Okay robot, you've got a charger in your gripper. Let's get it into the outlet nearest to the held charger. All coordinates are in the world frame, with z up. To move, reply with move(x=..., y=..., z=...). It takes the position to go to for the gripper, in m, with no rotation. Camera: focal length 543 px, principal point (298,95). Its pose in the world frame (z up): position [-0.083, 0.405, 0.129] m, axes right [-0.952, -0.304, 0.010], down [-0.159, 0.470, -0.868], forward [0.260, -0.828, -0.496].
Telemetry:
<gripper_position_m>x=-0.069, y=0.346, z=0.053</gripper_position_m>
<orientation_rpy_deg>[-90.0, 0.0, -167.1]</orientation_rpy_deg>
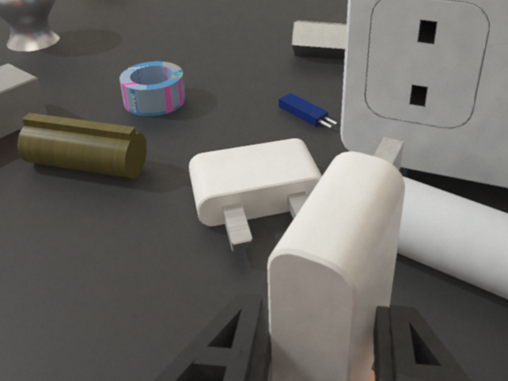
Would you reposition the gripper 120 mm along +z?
move(x=-0.069, y=0.346, z=0.173)

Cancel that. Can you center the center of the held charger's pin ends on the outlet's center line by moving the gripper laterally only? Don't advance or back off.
move(x=-0.069, y=0.346, z=0.053)
